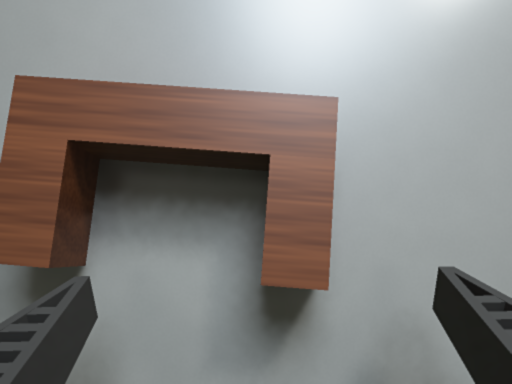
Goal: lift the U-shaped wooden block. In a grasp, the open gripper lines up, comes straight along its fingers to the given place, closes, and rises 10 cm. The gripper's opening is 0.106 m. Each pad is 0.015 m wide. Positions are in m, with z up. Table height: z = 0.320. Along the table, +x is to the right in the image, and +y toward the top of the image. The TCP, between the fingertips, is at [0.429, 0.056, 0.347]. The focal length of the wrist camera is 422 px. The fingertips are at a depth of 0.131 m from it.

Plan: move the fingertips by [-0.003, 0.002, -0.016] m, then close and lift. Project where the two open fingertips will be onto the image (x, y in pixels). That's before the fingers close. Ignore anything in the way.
[104, 286] and [407, 278]

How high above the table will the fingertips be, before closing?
0.011 m

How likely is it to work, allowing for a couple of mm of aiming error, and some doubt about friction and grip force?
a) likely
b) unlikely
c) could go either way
a
